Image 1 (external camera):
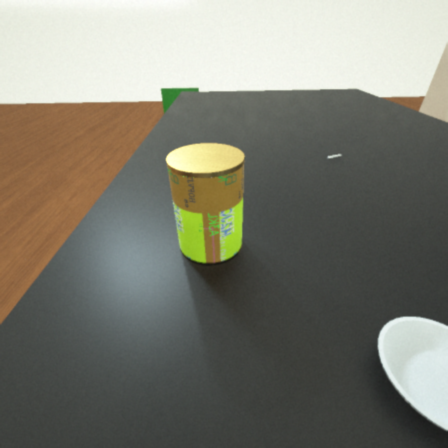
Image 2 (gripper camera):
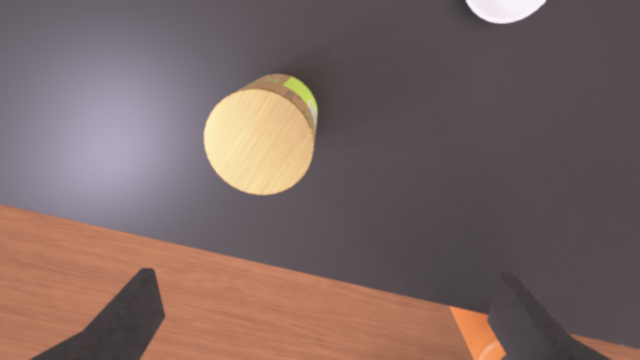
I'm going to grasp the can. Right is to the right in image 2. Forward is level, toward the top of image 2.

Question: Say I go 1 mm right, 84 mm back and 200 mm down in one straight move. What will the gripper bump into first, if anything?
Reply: Nothing
